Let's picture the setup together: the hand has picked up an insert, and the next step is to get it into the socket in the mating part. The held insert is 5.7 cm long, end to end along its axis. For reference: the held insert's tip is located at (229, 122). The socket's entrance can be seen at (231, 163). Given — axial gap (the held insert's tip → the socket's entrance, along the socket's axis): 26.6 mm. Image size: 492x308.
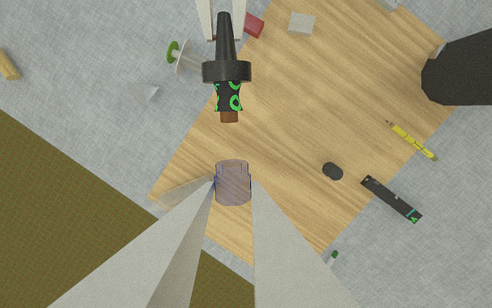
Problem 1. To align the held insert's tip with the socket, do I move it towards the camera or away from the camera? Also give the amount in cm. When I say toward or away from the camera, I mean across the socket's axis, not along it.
0.02 cm away
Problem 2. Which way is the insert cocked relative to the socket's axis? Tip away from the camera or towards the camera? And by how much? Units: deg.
0 degrees
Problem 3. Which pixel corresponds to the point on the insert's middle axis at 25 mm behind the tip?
(227, 78)
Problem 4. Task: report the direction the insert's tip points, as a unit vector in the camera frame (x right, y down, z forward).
[0.03, 0.96, 0.27]
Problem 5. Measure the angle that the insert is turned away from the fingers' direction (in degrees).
5
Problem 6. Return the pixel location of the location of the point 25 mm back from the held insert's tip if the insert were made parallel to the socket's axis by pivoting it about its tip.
(227, 78)
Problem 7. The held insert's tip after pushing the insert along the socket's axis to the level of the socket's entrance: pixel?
(231, 163)
